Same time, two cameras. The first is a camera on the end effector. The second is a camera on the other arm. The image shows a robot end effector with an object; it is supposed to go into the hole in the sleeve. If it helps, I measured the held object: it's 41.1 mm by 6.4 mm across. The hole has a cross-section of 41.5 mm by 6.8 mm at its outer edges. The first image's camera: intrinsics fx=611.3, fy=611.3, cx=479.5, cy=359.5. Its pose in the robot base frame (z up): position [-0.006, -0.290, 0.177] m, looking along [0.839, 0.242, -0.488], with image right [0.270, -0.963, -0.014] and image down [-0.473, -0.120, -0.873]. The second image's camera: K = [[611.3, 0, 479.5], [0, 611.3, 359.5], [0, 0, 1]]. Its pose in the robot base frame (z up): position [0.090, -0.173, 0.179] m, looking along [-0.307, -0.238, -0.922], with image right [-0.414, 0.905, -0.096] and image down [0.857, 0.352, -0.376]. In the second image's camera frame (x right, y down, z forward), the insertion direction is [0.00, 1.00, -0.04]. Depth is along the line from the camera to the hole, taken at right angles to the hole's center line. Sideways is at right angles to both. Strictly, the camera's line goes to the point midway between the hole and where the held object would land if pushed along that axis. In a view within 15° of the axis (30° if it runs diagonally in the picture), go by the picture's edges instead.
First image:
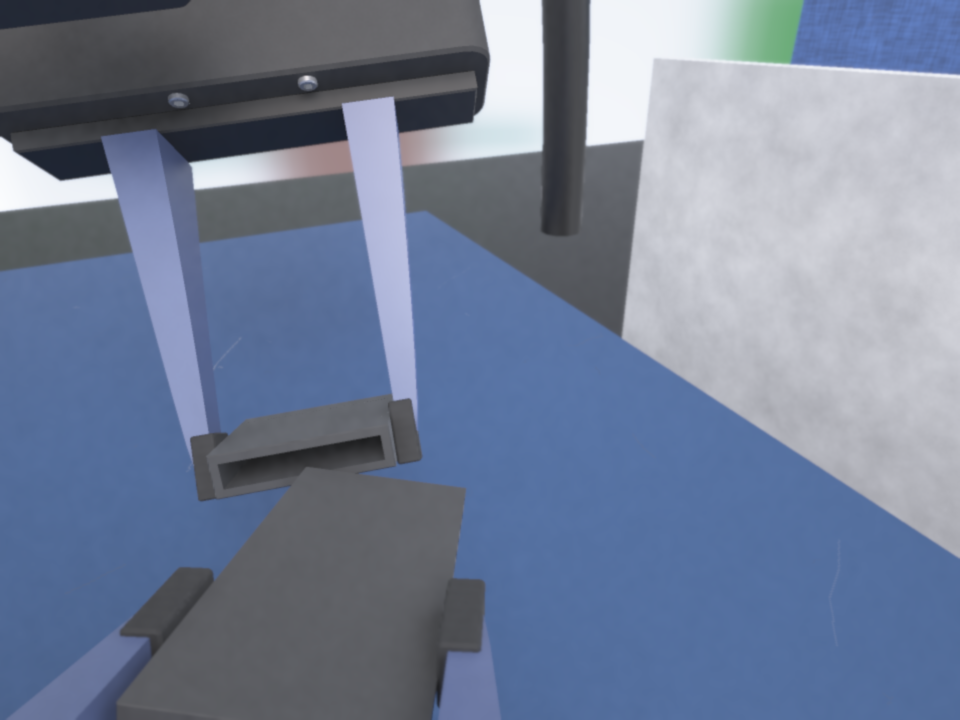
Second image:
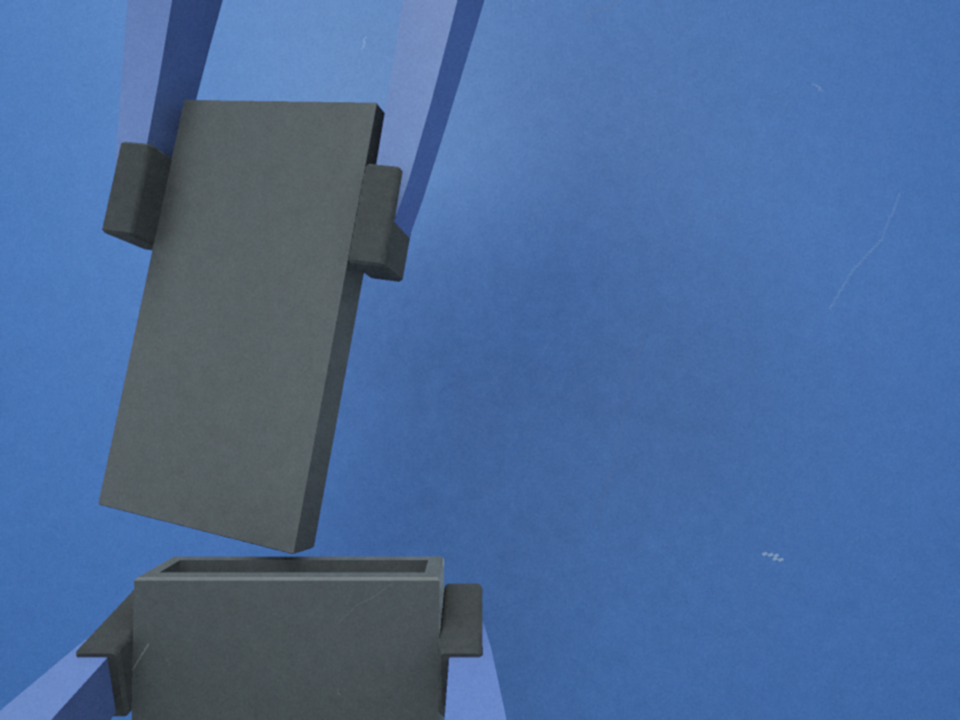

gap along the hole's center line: 4 mm
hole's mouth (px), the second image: (298, 566)
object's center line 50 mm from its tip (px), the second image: (257, 253)
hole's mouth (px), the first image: (302, 462)
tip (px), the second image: (203, 525)
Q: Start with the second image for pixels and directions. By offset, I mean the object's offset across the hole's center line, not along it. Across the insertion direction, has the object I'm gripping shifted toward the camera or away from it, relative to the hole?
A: It has shifted away from the camera.
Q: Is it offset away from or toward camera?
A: Away
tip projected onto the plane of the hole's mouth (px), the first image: (385, 482)
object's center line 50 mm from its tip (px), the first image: (329, 611)
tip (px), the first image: (385, 488)
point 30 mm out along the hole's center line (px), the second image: (300, 380)
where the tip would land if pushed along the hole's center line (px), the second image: (202, 549)
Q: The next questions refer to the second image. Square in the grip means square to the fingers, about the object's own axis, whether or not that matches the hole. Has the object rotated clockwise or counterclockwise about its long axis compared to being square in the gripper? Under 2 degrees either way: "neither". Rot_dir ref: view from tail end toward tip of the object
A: clockwise
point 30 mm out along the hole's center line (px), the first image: (277, 507)
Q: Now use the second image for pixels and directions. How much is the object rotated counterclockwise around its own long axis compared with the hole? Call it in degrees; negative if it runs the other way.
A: -15.8
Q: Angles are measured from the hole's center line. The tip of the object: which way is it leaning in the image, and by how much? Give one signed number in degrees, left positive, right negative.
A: 9.7°
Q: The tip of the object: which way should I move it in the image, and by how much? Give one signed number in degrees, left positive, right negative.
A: -9.7°
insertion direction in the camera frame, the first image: [-0.11, -0.15, 0.98]
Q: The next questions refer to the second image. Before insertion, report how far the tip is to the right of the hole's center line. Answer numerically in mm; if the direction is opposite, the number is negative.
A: -15
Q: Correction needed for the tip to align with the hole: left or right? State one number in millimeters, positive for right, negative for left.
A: 15
